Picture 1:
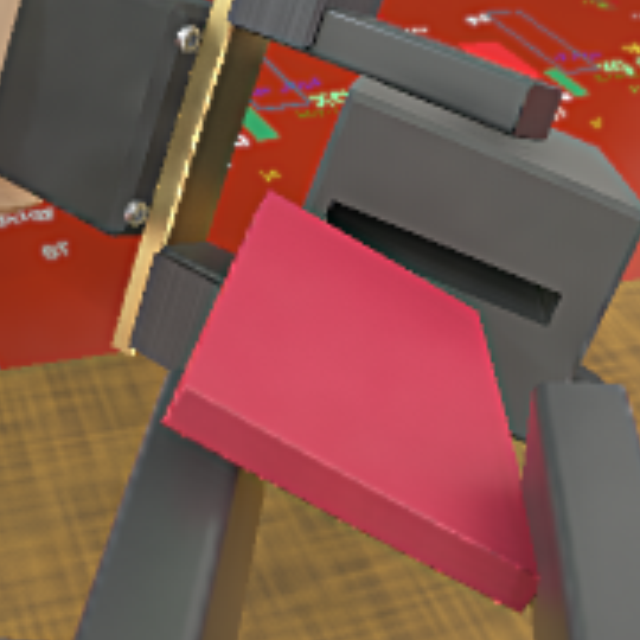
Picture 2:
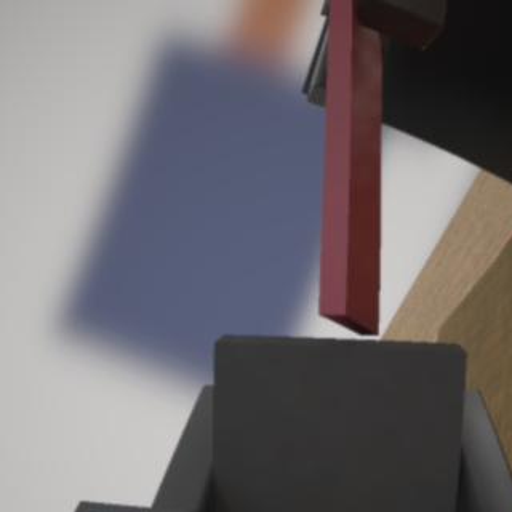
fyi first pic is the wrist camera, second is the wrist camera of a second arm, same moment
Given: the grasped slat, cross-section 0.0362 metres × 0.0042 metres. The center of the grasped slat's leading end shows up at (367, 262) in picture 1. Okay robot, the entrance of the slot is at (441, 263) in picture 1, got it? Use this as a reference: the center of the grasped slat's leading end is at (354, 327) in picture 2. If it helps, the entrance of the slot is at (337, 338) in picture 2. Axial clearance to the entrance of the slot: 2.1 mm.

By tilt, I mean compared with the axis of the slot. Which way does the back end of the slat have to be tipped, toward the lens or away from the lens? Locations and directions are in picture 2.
Toward the lens
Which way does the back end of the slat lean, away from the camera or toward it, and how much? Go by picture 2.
Away from the camera, 4.0 degrees.
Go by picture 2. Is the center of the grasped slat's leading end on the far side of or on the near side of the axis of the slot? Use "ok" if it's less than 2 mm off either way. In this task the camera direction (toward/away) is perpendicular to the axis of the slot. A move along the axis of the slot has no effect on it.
near side
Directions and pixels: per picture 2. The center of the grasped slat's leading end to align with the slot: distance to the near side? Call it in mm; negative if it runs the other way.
-10.4
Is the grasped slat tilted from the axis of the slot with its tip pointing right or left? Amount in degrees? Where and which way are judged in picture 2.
right, 0.3°
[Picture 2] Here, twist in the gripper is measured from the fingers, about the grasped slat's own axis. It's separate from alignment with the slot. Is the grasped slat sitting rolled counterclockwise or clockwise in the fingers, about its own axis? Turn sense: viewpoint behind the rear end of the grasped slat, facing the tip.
clockwise
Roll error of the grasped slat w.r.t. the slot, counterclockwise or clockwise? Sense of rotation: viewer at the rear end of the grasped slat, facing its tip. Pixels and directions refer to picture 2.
clockwise
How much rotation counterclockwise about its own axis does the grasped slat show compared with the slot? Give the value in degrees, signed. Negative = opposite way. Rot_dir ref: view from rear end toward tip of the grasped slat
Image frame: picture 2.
-9.5
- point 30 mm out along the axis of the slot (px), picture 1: (438, 324)
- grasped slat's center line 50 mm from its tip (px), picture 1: (364, 389)
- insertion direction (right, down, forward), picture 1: [0.09, -0.33, 0.94]
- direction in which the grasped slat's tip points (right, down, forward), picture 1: [0.02, -0.35, 0.94]
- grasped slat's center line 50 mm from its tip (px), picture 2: (359, 90)
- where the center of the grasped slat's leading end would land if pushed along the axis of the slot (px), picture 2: (353, 339)
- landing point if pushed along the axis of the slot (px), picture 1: (368, 259)
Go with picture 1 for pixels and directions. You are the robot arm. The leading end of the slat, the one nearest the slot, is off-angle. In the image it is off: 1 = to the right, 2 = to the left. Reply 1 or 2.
2
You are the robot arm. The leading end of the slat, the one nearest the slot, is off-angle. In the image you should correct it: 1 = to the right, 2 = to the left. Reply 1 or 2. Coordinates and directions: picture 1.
1
